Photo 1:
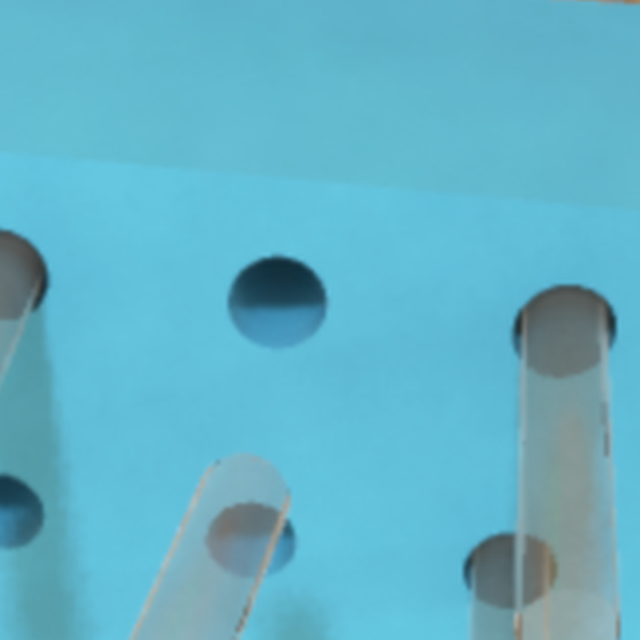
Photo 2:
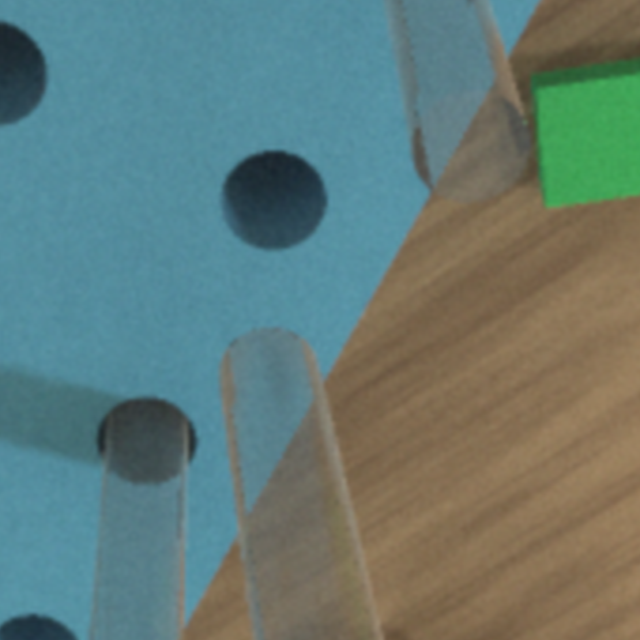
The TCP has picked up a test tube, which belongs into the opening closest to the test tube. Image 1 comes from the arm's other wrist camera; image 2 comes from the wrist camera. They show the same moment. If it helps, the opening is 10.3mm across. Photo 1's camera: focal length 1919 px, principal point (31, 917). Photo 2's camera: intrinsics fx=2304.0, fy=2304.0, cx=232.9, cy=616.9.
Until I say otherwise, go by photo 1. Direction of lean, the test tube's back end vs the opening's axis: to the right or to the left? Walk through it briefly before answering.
Tip at (246, 491)
20 mm back along its center line: (196, 613)
If it were straight, that would be at (220, 617)
The difference has a component of 24.7 px to the left
At about 11.86 px/mm, that's 24.7 / 11.86 = 2.1 mm
Its back end leans asin(2.1 / 20) = 6° that way, so its tip points to the right
=> left
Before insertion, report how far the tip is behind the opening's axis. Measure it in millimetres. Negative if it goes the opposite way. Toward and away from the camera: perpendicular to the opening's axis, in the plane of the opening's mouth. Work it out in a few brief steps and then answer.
Photo 1: tip at (246, 491), opening at (277, 303)
Photo 2: tip at (268, 370), opening at (273, 200)
Let g be the gap along the axis, d the offset away from photo 1's camera, and s the offset to the right in photo 1
s ≈ 0.8 mm
In photo 1 it looks 16.6 mm out along the axis: 0.45 g + 0.89 d = 16.6
In photo 2 it looks 14.0 mm out along the axis: 0.39 g - 0.52 d + 0.76 s = 14.0
Solving: g = 35.4 mm, d = 0.8 mm
=> 0.8
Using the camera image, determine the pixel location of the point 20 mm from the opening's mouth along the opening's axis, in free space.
(257, 399)
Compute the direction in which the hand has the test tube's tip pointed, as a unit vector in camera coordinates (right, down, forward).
[0.29, -0.67, 0.68]
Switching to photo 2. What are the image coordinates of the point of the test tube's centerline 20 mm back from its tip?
(286, 468)
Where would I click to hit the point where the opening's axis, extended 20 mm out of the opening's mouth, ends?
(277, 289)
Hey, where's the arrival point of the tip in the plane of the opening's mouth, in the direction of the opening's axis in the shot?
(261, 203)
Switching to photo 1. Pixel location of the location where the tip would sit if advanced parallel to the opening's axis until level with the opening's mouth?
(283, 312)
